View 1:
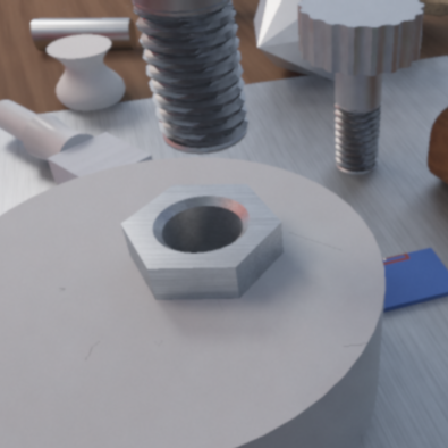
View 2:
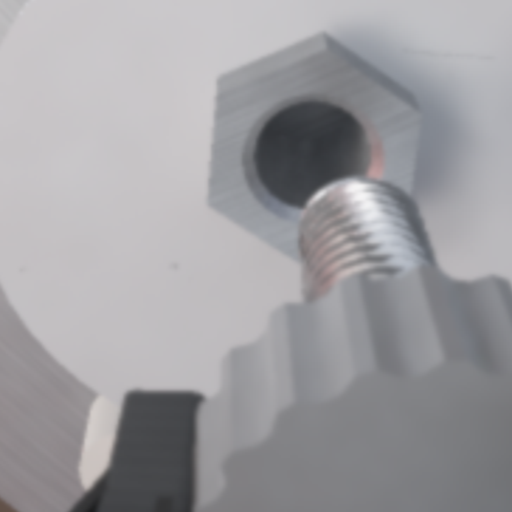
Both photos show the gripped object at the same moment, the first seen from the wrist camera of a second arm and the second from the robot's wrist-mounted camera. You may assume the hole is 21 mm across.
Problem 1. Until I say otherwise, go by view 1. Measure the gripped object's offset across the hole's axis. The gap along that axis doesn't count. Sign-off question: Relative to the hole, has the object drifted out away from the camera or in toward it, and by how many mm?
In toward the camera, 4 mm

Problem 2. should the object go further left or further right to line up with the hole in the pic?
further left

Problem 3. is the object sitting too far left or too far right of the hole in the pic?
too far right

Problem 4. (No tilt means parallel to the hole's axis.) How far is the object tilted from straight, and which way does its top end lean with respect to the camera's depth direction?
2 degrees, top end toward the camera

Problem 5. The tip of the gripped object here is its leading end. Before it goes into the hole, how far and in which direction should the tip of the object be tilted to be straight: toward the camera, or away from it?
2° toward the camera

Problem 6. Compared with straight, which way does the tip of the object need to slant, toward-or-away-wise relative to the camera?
Toward the camera
